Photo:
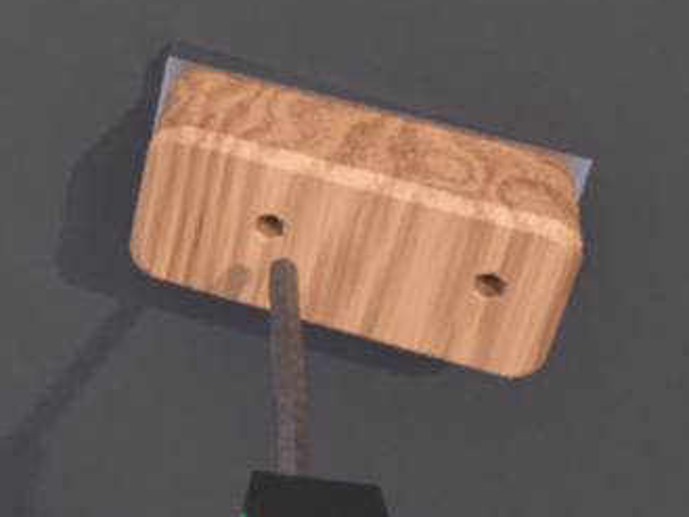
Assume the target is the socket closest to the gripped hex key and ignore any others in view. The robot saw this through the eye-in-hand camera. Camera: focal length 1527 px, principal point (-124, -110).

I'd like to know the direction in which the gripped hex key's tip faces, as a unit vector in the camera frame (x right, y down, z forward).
[0.20, -0.45, 0.87]

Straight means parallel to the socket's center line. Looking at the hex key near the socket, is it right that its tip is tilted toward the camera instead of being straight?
Yes

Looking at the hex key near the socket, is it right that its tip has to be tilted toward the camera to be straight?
No

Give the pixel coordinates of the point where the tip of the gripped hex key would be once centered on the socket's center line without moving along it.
(261, 267)

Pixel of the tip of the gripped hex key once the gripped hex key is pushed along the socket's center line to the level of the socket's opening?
(289, 228)

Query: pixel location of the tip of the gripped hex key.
(282, 267)

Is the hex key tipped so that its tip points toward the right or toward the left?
Its tip points toward the left.

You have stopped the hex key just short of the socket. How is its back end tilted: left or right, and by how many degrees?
Right, 8°

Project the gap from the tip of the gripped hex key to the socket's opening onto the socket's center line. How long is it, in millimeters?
7.8 mm

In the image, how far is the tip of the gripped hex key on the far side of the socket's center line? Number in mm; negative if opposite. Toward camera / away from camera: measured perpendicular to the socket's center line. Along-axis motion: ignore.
-0.6

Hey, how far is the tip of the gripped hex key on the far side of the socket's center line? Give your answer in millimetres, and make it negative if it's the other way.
-0.6

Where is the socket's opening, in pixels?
(269, 227)

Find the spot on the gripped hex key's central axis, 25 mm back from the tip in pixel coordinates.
(291, 435)
